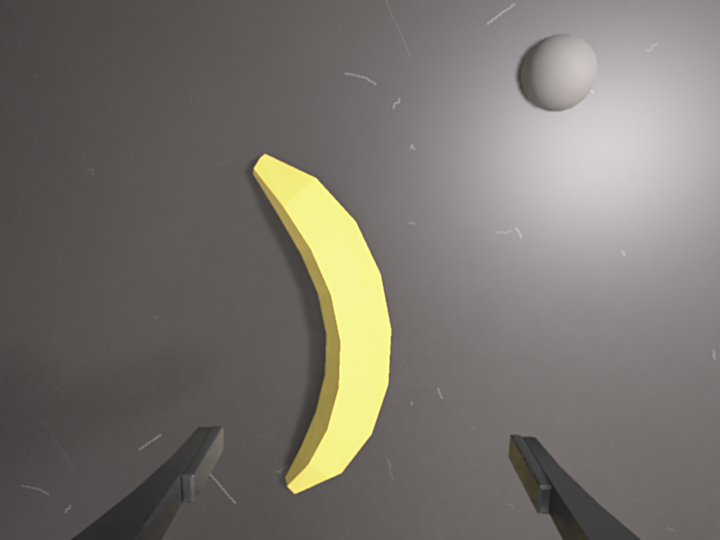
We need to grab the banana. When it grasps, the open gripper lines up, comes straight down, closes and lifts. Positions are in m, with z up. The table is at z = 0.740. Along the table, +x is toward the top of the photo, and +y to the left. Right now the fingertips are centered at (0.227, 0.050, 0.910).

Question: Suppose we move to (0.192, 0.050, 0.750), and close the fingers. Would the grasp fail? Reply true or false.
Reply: false
